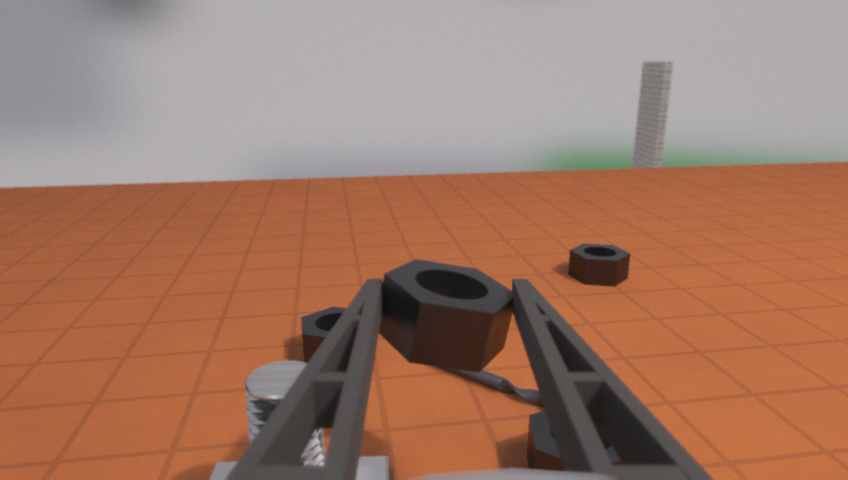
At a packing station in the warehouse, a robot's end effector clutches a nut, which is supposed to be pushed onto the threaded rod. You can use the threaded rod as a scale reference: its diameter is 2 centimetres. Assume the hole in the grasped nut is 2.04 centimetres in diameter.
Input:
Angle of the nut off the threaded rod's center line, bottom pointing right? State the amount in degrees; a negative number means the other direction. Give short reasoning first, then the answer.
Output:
Bottom at (439, 339)
10 mm back along its center line: (446, 307)
If it were straight, that would be at (440, 306)
The difference has a component of 6.5 px right
At about 3.6 px/mm, that's 6.5 / 3.6 = 1.8 mm
Its upper end leans asin(1.8 / 10) = 10° that way, so its bottom points left
Answer: -10
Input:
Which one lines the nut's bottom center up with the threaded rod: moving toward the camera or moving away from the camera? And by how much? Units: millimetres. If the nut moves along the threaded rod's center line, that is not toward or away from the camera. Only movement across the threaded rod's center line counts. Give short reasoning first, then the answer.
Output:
Bottom at (439, 339), threaded rod at (282, 377)
Gap along the axis ≈ 4.7 mm
Pushed straight on, it lands at (439, 354)
Its miss has a component of 13.7 px away from the camera
Scale that way ≈ 1.8 px/mm
Offset = 13.7 / 1.8 = 7.6 mm
Answer: Toward, 7.6 mm
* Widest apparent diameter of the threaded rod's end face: 71 px
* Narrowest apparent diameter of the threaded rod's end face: 34 px
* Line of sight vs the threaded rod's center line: 61°
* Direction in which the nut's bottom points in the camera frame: [-0.18, 0.94, 0.29]
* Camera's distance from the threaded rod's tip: 16.6 cm
